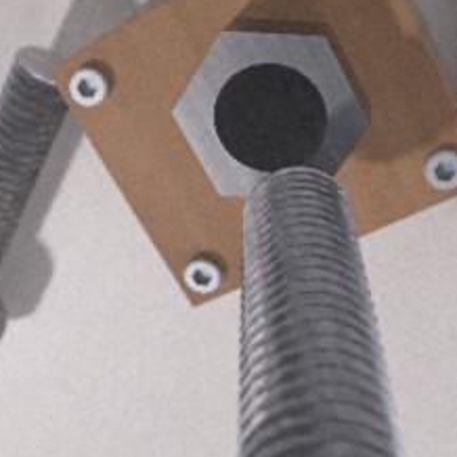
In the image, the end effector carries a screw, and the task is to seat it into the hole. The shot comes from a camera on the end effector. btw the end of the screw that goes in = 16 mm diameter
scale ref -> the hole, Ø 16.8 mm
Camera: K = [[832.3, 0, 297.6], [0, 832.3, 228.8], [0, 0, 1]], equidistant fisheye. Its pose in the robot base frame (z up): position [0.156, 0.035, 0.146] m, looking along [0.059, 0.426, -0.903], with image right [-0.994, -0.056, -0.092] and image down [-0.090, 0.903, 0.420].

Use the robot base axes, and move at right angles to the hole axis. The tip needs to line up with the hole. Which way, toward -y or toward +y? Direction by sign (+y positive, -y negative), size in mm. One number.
-12.2
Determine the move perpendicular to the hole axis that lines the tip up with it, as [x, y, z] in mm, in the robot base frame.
[5.1, -12.2, 0.0]
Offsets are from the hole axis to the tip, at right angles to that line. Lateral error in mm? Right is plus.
7.8 mm
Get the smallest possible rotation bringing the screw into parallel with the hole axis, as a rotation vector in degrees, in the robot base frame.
[3, 8, 0]
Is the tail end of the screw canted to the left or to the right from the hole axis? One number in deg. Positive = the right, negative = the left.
8
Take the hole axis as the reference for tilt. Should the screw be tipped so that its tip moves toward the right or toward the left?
Its tip should move toward the right.
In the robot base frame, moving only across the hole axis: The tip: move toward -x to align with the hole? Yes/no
No
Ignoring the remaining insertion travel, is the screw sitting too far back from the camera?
Yes.
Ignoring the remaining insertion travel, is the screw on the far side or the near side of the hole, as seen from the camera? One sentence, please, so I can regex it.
It is on the far side.
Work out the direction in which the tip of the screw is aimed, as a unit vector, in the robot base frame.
[0.14, -0.04, -0.99]
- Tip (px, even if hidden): (297, 214)
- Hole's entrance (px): (270, 118)
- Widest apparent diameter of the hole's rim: 115 px
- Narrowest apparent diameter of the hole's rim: 108 px
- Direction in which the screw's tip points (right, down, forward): [-0.04, -0.47, 0.88]
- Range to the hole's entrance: 12.1 cm
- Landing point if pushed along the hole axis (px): (300, 199)
